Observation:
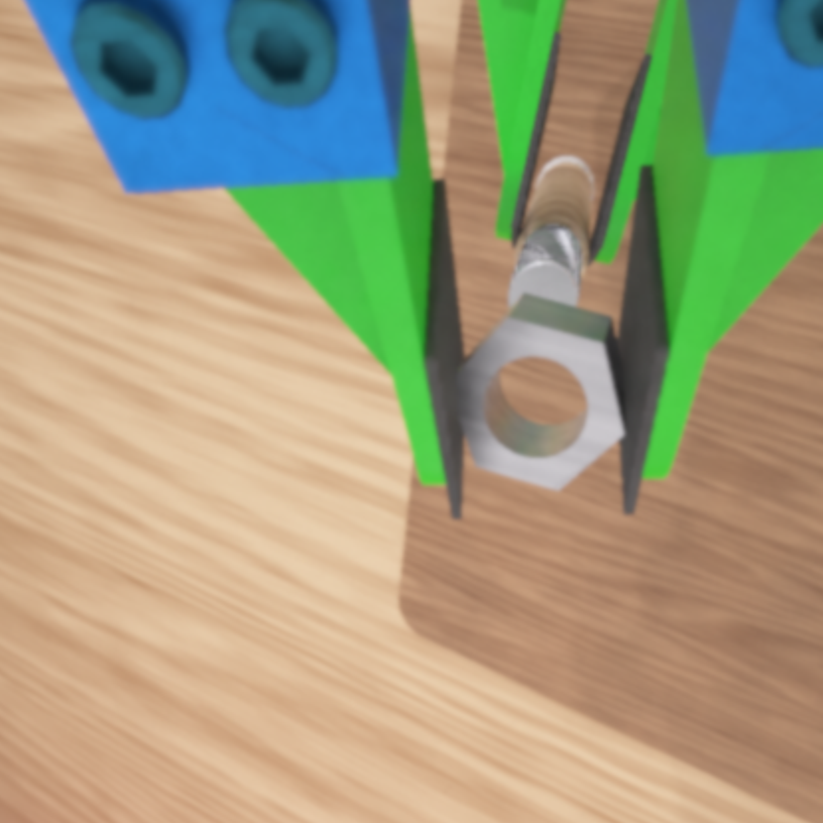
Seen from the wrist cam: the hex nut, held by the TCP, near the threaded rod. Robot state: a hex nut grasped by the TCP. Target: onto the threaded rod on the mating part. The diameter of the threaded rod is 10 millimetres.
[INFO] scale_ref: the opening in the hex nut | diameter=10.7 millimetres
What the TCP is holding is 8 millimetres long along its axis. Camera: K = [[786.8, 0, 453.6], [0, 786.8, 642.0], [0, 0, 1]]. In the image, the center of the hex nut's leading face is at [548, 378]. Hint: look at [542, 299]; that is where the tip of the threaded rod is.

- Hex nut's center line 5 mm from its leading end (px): [540, 395]
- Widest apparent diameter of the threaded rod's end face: 73 px
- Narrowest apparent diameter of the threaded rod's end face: 69 px
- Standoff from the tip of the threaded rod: 0.0296 m
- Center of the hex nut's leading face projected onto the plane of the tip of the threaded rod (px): [560, 297]
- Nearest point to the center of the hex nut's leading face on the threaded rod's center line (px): [526, 379]
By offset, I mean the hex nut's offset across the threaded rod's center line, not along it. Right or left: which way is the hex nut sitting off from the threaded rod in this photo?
right
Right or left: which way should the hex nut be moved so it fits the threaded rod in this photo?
left
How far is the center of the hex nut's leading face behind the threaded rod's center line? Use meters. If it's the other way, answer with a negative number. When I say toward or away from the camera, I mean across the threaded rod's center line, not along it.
-0.0006
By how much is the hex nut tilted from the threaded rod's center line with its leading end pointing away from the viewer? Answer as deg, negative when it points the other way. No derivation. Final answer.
-1
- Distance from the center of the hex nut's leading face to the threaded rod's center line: 0.0024 m
